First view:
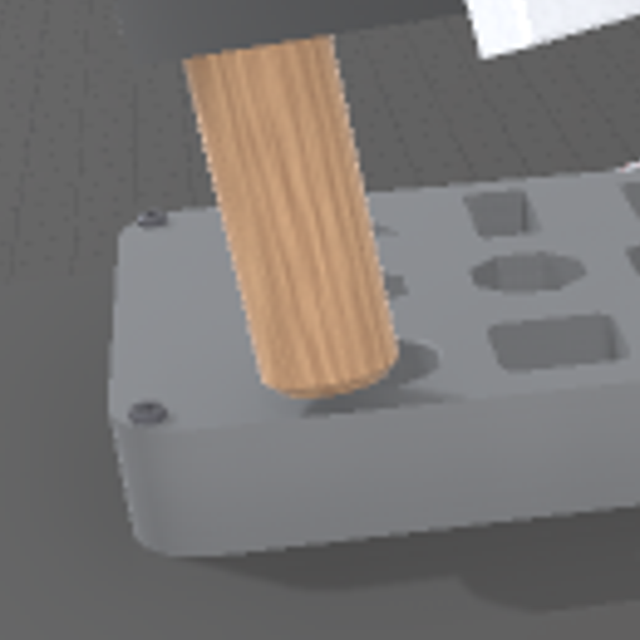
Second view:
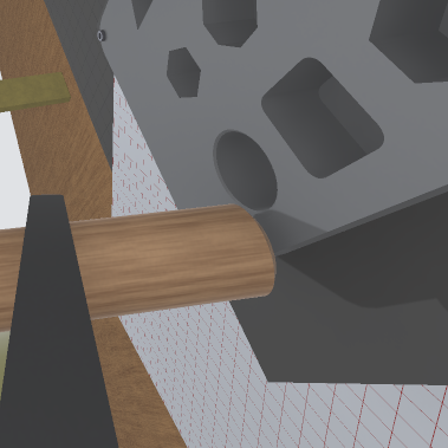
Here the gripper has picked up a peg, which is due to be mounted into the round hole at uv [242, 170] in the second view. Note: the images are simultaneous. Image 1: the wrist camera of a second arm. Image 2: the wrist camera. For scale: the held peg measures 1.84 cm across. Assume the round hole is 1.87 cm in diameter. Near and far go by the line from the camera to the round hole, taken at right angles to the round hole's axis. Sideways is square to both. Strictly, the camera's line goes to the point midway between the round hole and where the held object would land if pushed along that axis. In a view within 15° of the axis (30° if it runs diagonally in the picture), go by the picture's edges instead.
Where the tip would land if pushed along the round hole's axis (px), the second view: [266, 242]
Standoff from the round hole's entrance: 3.7 mm
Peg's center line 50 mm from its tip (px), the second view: [39, 272]
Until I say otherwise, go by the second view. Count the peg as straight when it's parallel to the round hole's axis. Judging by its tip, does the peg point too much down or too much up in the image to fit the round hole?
down
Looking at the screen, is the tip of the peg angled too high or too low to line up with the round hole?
Too low
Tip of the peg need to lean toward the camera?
No
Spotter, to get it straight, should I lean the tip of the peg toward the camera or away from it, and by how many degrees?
Away from the camera, 6°
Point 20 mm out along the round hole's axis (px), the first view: [356, 221]
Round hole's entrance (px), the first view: [373, 361]
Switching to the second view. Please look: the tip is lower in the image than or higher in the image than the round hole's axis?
Lower
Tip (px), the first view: [333, 380]
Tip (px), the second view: [252, 246]
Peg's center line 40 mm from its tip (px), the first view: [261, 68]
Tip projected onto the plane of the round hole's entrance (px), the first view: [337, 407]
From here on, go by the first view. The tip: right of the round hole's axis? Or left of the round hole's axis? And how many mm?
Left, 5.7 mm
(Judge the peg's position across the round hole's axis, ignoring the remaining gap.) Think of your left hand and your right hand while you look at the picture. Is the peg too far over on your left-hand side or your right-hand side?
It's too far over on the left-hand side.
